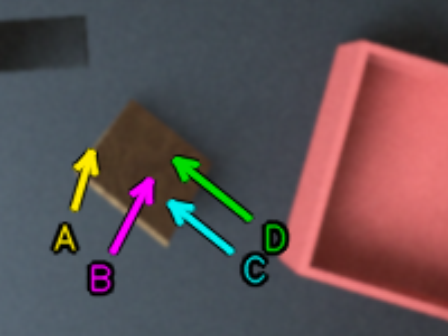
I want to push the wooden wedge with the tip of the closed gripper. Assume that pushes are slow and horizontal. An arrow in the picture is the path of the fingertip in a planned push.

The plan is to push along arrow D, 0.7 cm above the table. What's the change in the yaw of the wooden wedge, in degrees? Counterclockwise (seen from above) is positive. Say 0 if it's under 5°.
25
